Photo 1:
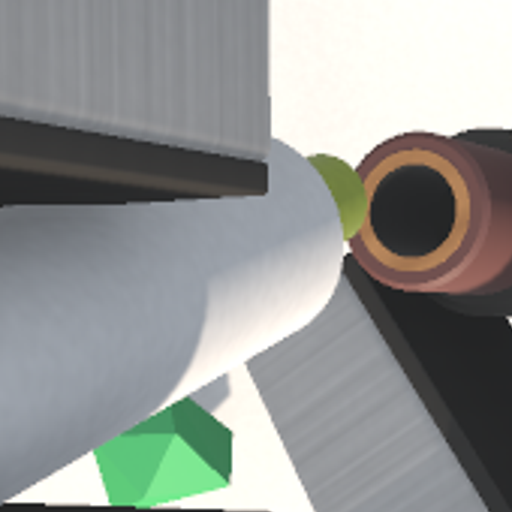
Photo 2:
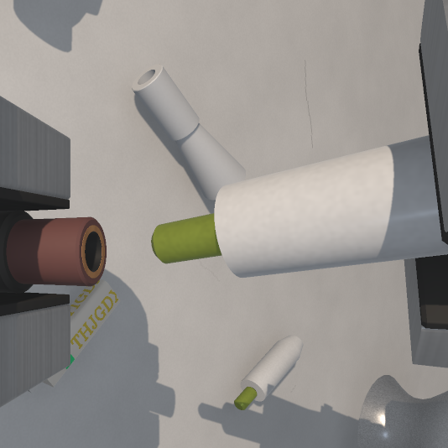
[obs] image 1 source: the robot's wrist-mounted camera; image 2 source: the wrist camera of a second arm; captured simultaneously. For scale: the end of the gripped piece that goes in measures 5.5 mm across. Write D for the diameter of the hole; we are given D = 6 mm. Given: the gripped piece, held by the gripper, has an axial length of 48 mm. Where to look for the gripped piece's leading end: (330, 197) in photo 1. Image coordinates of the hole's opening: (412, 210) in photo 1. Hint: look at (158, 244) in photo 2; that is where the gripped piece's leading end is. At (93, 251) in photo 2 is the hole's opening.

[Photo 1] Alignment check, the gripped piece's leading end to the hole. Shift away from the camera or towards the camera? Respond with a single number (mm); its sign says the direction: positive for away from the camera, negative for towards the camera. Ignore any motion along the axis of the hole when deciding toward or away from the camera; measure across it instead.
-1.3
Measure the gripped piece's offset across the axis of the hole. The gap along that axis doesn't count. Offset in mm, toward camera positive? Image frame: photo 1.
-1.3 mm
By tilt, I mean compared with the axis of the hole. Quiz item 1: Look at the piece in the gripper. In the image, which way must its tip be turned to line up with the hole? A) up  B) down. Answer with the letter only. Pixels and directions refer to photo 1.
B
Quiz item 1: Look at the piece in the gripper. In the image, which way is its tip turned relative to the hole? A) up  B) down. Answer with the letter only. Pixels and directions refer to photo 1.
A
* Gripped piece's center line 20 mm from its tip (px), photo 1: (164, 274)
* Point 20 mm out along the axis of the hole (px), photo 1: (269, 188)
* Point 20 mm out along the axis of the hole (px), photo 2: (237, 251)
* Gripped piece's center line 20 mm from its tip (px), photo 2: (314, 216)
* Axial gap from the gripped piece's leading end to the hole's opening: 9.5 mm
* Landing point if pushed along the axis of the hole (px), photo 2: (96, 245)
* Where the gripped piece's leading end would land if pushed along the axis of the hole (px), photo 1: (393, 207)
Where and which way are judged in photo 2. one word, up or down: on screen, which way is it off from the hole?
up
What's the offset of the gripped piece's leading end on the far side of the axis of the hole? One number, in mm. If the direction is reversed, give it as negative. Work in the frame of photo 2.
1.0
